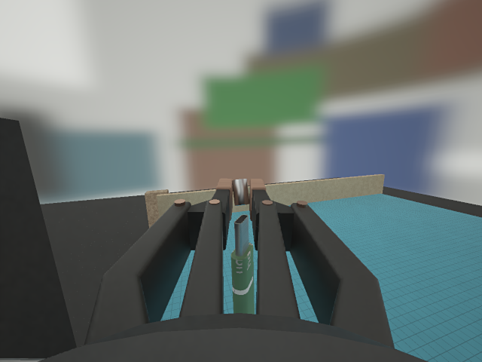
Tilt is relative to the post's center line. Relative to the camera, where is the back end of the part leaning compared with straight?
Away from the camera
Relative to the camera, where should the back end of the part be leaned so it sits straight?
Toward the camera
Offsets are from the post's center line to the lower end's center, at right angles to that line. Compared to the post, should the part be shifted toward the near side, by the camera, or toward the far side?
Toward the near side, 3.0 mm.
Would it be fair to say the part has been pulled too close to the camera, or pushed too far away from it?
pushed
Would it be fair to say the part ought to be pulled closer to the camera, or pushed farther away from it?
pulled
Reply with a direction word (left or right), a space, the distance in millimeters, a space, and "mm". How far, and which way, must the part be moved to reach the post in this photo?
left 1.1 mm
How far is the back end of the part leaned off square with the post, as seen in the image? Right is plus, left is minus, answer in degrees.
-5°
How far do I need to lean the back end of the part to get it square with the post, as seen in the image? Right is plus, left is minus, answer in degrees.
5°
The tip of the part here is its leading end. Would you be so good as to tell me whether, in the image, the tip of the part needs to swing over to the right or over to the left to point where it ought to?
It needs to swing 5° over to the left.
